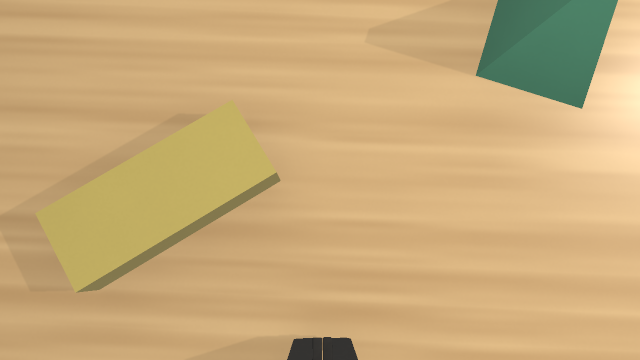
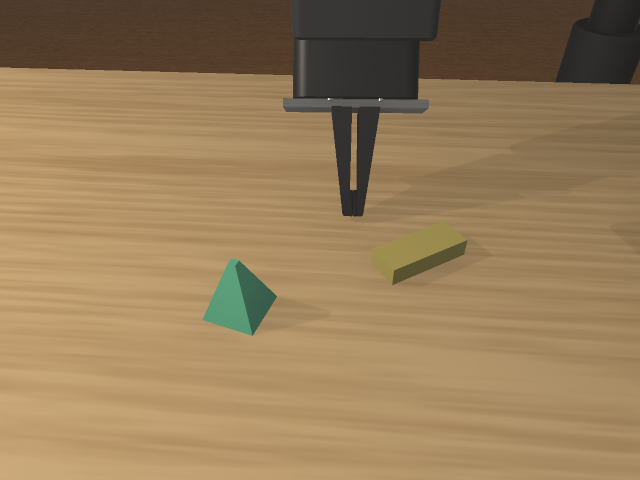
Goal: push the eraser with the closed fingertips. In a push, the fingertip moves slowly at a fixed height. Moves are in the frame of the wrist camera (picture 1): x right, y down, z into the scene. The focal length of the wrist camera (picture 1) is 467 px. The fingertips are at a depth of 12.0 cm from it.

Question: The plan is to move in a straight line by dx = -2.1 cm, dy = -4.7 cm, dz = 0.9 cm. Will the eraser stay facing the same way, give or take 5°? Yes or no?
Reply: No
